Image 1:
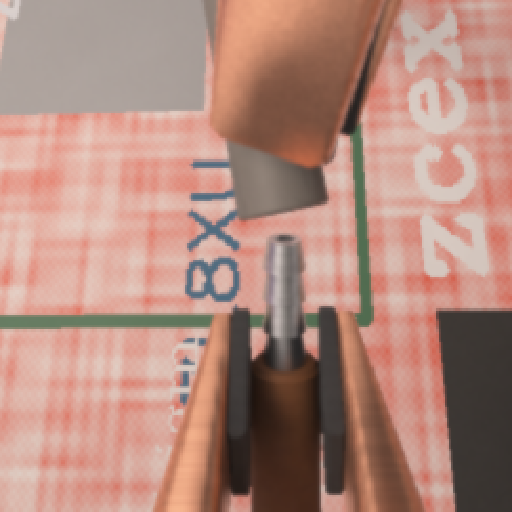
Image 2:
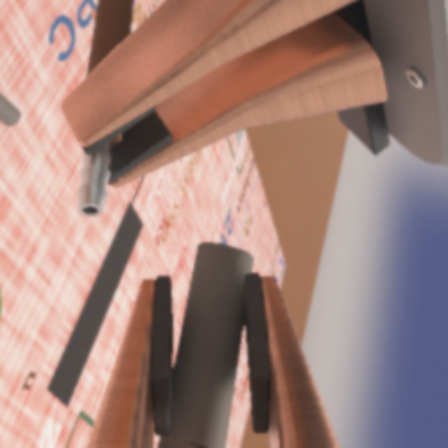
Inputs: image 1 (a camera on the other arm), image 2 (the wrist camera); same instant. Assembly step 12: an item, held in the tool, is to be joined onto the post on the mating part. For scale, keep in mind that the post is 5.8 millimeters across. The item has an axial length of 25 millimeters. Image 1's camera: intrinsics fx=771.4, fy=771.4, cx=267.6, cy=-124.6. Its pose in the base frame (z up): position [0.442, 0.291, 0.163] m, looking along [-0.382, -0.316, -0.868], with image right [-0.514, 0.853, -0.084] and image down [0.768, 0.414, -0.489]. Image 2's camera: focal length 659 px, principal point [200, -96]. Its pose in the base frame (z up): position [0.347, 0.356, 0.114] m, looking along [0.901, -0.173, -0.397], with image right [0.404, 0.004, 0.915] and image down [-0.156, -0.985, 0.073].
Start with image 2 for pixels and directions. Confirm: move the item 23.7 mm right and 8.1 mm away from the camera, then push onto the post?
No. That move goes the wrong way. Swing the item's tail end 12° right and 16° toward the camera, pivoting on its leading end. Shift the item 23.7 mm left and 8.1 mm away from the camera. Then slide it straight on.
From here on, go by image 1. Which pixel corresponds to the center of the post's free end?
[284, 238]
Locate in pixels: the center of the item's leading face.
[284, 212]
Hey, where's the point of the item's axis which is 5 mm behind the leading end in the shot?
[274, 160]
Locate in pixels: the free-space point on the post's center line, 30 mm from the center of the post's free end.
[283, 7]
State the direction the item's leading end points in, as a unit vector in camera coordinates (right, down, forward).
[0.19, 0.89, -0.41]
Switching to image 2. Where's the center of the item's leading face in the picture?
[226, 250]
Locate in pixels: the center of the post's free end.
[90, 210]
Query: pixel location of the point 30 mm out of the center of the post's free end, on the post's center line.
[66, 409]
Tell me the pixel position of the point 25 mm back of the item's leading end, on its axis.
[192, 441]
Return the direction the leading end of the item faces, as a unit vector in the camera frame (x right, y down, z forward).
[0.21, -0.77, 0.60]
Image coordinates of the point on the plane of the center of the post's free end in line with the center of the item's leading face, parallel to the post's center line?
[223, 189]
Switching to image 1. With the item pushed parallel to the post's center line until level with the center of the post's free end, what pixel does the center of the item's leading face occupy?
[285, 324]
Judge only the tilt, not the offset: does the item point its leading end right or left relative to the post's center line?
right
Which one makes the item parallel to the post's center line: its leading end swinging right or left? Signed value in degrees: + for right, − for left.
-11
